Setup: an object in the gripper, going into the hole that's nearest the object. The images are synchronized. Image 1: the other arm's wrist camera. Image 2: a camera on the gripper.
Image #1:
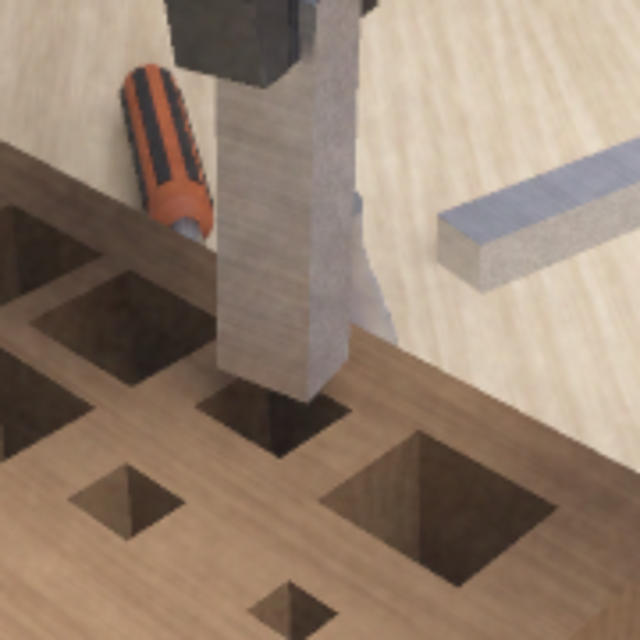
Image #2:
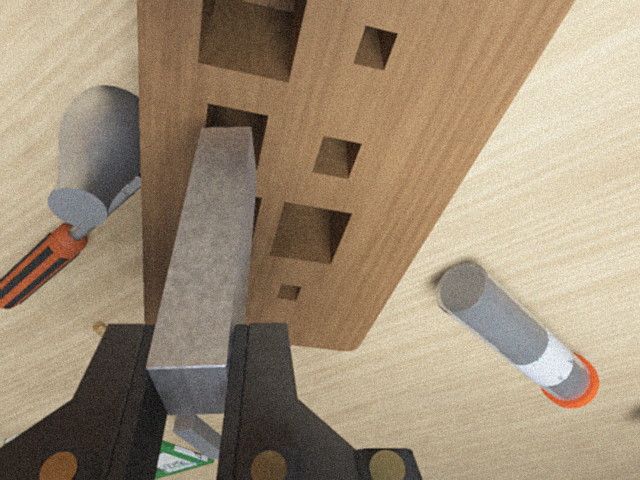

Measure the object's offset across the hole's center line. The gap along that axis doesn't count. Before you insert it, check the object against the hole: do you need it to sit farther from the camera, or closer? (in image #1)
Farther
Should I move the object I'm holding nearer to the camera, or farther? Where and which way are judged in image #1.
I should move it farther.
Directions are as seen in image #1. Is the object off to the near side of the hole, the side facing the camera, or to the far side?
near
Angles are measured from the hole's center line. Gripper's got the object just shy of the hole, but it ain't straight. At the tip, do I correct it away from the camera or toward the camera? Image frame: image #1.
Toward
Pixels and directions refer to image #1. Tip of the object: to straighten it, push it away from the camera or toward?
Toward
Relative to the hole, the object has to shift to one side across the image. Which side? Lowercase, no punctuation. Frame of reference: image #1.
left
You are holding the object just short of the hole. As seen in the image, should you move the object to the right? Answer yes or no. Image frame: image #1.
No
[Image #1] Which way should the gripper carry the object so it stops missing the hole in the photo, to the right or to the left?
It should carry it to the left.
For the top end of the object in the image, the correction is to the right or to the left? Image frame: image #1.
left
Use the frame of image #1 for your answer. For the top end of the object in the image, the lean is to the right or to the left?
right
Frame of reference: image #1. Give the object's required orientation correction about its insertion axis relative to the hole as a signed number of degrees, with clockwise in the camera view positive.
14.0°
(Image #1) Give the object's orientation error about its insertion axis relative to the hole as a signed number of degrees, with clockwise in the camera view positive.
-14.0°
